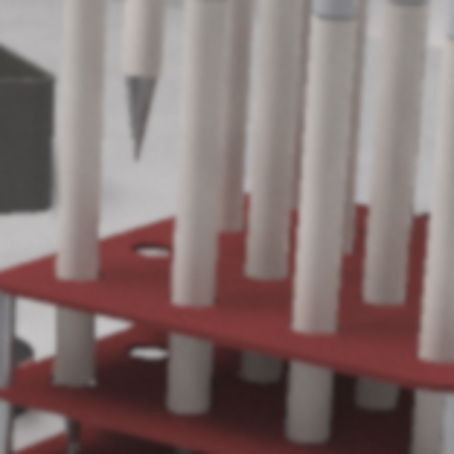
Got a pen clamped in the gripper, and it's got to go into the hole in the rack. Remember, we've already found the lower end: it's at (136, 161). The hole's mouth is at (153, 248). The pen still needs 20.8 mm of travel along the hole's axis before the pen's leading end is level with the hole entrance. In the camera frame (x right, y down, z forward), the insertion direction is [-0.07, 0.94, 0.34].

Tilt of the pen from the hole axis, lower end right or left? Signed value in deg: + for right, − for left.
-1
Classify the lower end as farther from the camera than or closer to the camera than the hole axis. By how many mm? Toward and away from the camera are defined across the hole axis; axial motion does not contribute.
Hard to tell from this view: somewhere between 9 mm closer and 3 mm farther. A closer look or another angle would help.
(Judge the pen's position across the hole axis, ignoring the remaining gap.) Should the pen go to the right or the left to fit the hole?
It should go to the right.
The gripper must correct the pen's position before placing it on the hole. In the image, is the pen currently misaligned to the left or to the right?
To the left
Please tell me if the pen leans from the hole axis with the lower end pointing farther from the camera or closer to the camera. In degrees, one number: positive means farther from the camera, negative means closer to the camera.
-7
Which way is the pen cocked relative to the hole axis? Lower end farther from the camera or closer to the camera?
Closer
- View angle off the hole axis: 76°
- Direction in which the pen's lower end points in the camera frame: [-0.09, 0.97, 0.23]
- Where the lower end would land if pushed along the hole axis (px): (132, 249)
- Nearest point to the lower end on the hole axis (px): (157, 161)
